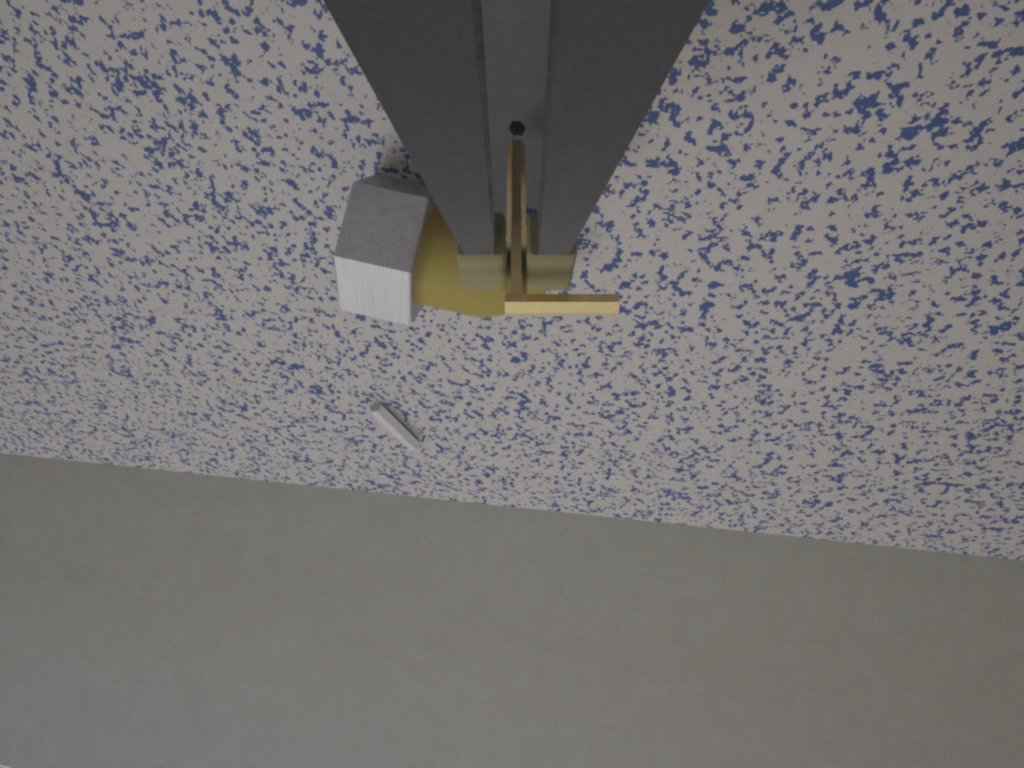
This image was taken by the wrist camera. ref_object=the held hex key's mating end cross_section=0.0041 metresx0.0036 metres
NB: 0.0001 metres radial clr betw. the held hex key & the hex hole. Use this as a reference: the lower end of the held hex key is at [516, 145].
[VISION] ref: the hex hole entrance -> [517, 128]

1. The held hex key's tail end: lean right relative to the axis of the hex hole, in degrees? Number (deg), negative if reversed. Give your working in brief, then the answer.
Tip at [516, 145]
50 mm back along its center line: [516, 291]
If it were straight, that would be at [469, 294]
The difference has a component of 43.0 px right
At about 5.29 px/mm, that's 43.0 / 5.29 = 8.1 mm
Its tail end leans asin(8.1 / 50) = 9° that way, so its tip points left
Answer: 9

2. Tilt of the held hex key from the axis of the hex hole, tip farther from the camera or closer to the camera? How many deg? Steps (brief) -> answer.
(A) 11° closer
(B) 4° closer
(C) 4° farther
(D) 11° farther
Tip at [516, 145]
50 mm back along its center line: [516, 291]
If it were straight, that would be at [469, 294]
The difference has a component of 14.4 px closer to the camera
At about 3.69 px/mm, that's 14.4 / 3.69 = 3.9 mm
Its tail end leans asin(3.9 / 50) = 4° that way, so its tip points farther from the camera
Answer: C

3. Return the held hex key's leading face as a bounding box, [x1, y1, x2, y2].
[508, 138, 524, 152]

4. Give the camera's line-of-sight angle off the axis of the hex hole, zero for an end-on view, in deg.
33°

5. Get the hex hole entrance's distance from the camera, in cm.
17.7 cm

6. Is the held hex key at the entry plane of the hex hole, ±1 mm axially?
No

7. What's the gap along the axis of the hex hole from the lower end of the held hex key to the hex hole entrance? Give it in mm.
7.4 mm

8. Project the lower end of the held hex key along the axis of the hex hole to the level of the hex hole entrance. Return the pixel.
[521, 128]
